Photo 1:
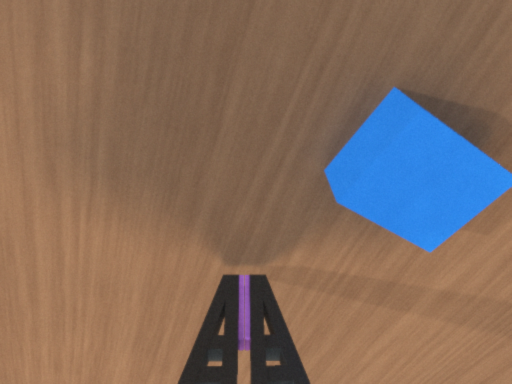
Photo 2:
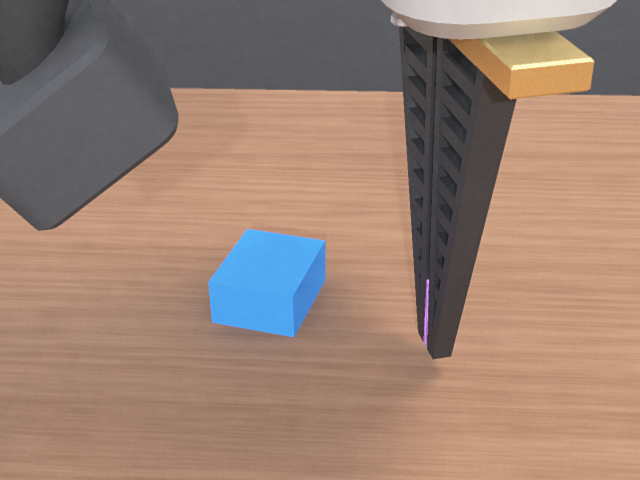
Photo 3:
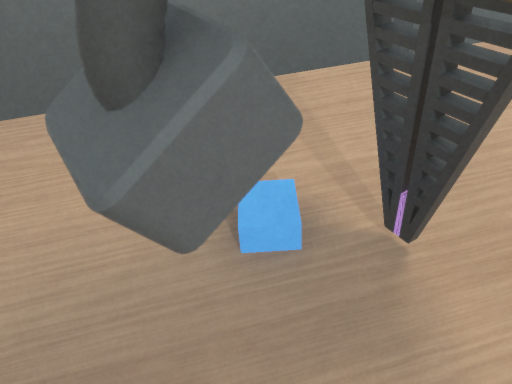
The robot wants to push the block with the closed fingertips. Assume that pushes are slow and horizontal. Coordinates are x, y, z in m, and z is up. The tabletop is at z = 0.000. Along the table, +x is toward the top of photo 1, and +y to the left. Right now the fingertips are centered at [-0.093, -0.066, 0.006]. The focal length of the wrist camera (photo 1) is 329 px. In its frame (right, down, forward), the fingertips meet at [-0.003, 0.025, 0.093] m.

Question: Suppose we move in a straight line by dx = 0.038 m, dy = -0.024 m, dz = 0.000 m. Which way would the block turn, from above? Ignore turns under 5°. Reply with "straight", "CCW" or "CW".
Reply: CW
